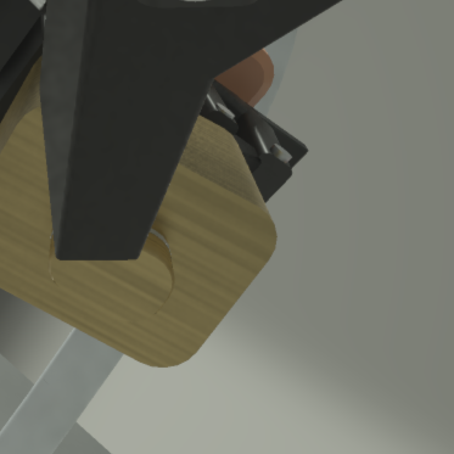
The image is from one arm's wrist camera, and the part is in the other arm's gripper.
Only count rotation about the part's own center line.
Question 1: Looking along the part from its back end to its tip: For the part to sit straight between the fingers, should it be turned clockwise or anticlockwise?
anticlockwise
